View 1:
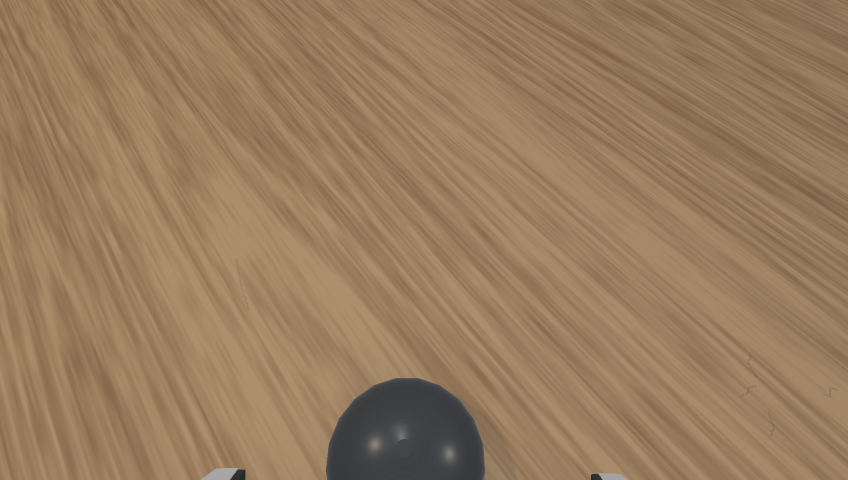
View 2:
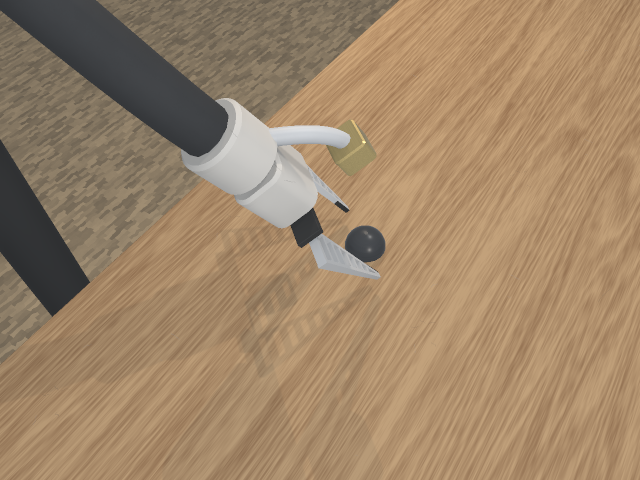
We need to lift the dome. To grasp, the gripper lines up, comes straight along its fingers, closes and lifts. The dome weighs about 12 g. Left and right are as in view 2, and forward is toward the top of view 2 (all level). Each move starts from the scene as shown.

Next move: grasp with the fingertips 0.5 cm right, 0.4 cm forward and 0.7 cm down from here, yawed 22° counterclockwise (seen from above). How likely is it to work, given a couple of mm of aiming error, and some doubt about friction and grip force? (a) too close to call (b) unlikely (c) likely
c

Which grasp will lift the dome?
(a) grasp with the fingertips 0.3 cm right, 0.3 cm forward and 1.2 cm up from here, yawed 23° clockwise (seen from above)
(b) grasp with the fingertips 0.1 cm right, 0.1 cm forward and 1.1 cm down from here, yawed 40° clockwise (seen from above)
(b)

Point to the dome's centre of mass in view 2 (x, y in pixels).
(365, 241)
